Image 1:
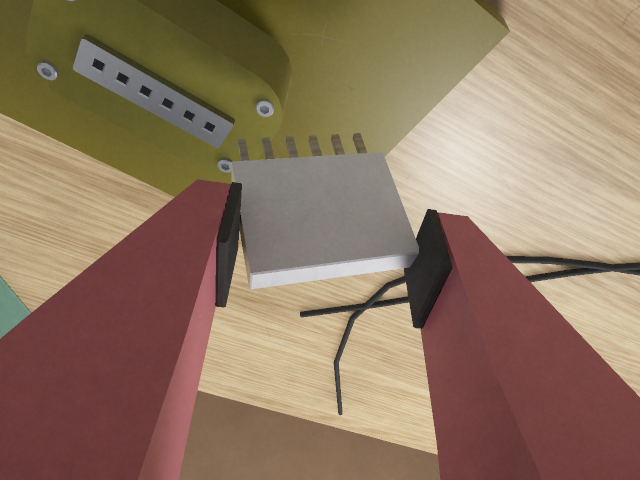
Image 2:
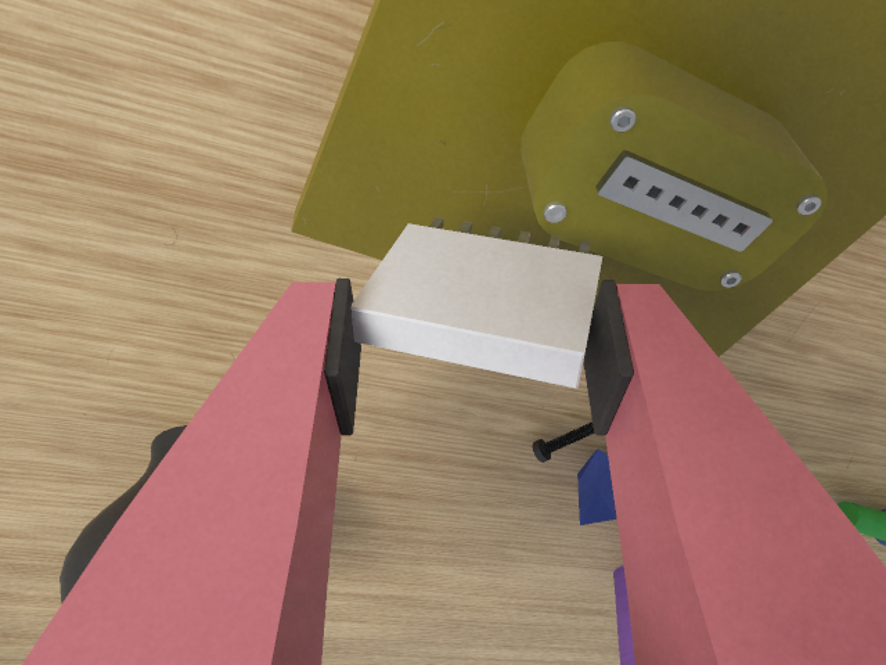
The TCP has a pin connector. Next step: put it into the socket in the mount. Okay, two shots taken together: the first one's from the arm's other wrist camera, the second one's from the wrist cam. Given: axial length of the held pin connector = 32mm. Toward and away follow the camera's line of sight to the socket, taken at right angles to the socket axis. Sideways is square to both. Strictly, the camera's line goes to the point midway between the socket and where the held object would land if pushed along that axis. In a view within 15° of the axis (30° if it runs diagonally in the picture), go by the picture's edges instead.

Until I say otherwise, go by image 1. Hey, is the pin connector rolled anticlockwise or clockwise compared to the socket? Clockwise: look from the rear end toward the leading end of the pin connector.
anticlockwise
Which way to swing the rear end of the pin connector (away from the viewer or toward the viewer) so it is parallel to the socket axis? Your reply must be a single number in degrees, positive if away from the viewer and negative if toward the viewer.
-5
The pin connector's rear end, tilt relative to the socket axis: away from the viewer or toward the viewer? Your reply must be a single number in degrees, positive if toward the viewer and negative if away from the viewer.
-5
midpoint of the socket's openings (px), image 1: x=156, y=98
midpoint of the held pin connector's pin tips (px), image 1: x=300, y=138
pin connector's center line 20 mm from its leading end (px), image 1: x=321, y=214
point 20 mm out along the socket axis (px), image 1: x=122, y=154
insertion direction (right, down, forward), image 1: [0.06, -0.72, 0.69]
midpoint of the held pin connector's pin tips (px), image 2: x=510, y=233
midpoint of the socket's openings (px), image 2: x=688, y=207
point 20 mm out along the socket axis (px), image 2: x=726, y=285
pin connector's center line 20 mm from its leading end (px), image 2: x=483, y=297
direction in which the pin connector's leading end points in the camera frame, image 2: [0.27, -0.57, 0.78]
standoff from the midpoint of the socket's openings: 5.6 mm
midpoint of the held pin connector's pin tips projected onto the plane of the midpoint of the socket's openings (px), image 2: x=507, y=212
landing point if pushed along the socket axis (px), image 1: x=303, y=123
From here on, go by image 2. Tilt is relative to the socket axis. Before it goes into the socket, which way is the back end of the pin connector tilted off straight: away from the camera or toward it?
The back end is tilted 17° toward the camera.
